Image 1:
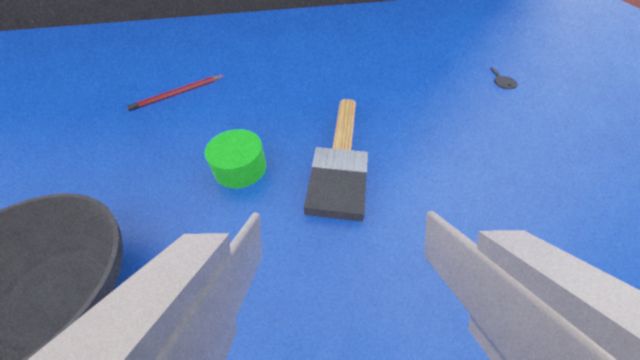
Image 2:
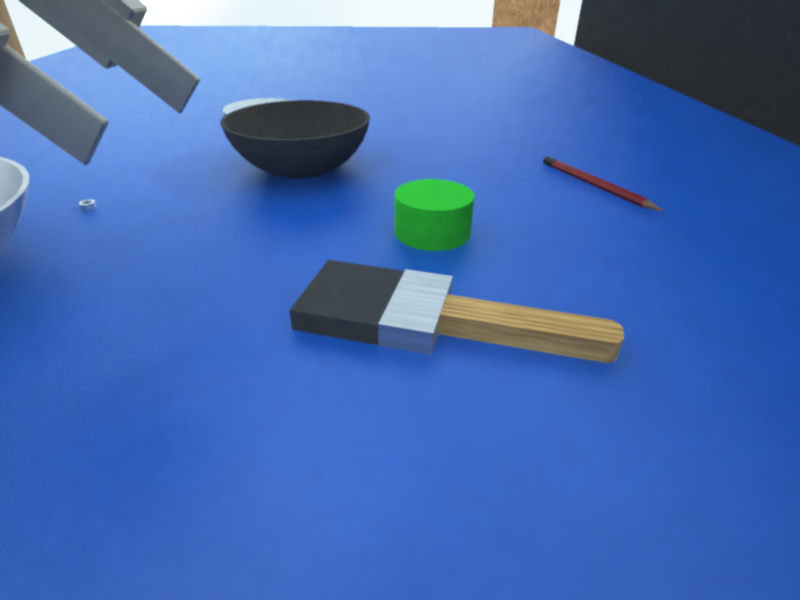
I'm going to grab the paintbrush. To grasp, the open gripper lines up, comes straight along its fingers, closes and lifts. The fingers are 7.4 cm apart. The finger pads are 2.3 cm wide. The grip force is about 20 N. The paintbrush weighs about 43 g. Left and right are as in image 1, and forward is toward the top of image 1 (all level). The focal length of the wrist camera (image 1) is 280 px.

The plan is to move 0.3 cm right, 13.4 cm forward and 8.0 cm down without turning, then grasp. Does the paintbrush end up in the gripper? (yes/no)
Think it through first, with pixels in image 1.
Open fingertips: (296, 150) and (372, 149)
Their height above the table: 1.4 cm
Way in: clear.
The fingers overlap it by 1.2 cm from their tips.
Width at the pads: 5.2 cm
Once gripped, the pads press on it about 5° from head-on.
Weight: about 43 g
Center of mass: (340, 160)
The pads can hold that.
Answer: yes

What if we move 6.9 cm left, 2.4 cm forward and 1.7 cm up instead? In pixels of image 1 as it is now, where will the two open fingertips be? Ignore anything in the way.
(113, 173) and (273, 171)

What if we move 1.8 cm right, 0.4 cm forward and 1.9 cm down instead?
(304, 247) and (448, 245)

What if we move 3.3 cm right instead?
(333, 236) and (497, 234)

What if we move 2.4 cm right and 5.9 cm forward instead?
(315, 145) and (442, 144)

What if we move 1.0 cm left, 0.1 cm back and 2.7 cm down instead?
(250, 262) and (391, 261)

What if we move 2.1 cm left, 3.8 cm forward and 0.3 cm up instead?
(229, 169) and (369, 167)
